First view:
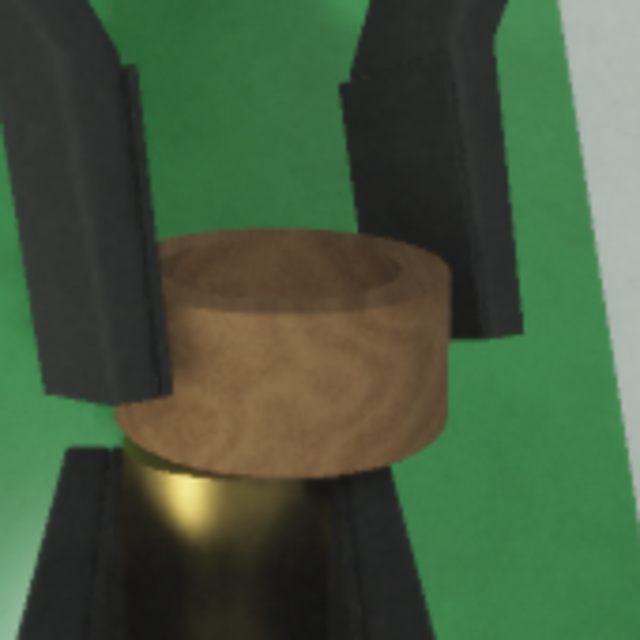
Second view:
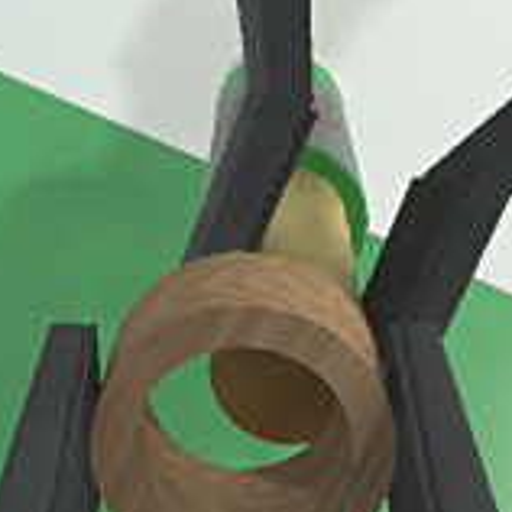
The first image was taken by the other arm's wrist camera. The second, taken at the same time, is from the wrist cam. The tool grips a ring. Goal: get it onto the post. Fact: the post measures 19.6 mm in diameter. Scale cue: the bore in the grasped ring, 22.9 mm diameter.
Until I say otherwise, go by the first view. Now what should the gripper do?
Swing the ring's back end 3° to the far side, pivoting on its leading end. Move the ring 5 mm left and 2 mm to the near side. Then slide it straight on.
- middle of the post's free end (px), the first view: (225, 439)
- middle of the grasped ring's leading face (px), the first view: (279, 409)
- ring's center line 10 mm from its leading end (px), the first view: (280, 308)
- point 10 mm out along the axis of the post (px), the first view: (225, 335)
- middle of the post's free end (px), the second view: (291, 372)
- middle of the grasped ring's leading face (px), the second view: (243, 379)
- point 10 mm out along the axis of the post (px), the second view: (293, 421)
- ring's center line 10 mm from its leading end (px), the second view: (243, 426)
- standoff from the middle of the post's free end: 2 mm
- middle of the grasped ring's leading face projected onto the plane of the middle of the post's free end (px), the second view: (243, 369)
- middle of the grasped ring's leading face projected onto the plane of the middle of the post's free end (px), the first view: (279, 431)
